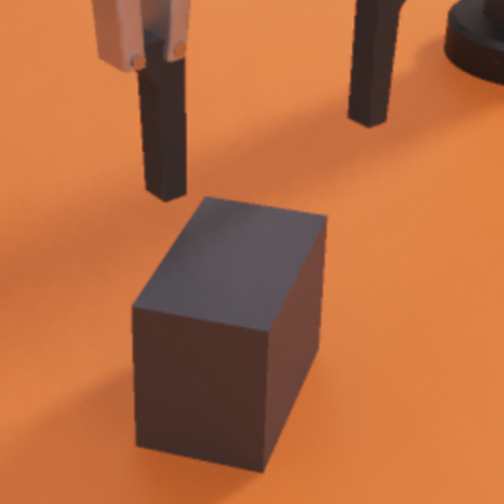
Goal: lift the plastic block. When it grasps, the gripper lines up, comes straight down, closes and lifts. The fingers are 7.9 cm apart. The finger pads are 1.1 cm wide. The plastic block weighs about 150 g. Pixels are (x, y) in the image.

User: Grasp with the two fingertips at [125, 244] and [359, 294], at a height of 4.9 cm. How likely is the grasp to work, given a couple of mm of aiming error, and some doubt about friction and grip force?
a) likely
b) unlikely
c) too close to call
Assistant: a
